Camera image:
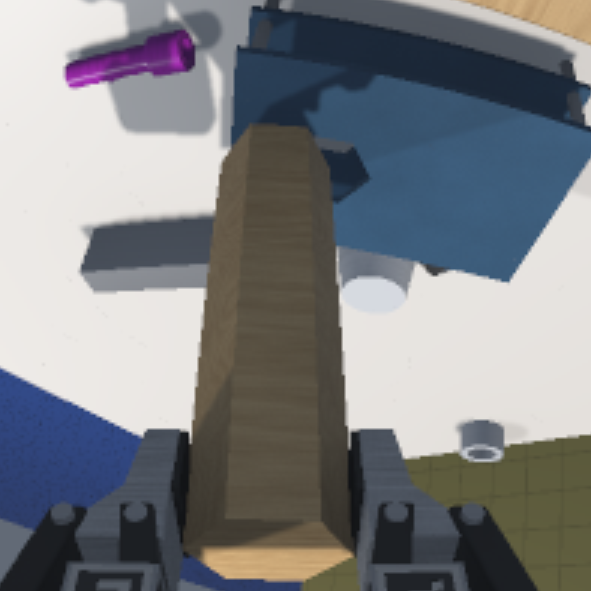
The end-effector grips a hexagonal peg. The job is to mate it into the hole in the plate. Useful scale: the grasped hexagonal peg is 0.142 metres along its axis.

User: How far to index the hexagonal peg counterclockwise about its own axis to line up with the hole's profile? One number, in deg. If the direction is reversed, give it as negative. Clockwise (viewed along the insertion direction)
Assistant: -1.5
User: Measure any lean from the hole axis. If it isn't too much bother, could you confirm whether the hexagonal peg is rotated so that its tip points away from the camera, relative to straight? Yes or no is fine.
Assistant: Yes
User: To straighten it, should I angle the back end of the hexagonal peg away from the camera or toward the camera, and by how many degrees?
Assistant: Away from the camera, 11.7 degrees
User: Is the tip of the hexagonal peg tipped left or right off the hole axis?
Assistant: left
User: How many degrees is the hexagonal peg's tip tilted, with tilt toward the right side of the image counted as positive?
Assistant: -6.4°
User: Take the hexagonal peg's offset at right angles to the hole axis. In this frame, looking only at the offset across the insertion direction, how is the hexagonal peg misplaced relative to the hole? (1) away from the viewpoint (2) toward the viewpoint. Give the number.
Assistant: 2
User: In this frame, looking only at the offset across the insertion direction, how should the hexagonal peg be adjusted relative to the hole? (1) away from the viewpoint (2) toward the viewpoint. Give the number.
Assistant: 1
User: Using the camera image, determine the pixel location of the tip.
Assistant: (275, 164)
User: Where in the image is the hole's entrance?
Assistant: (319, 170)
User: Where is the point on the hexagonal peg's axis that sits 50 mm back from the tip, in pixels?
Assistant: (273, 258)
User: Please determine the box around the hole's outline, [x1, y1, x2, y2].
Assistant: [270, 134, 368, 202]
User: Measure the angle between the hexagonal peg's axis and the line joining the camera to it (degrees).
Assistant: 33.8 degrees
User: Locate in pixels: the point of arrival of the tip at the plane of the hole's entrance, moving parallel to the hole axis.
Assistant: (279, 147)
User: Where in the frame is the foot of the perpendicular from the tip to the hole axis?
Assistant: (316, 186)
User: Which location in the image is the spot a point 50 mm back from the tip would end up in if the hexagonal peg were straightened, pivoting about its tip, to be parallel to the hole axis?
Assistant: (251, 278)
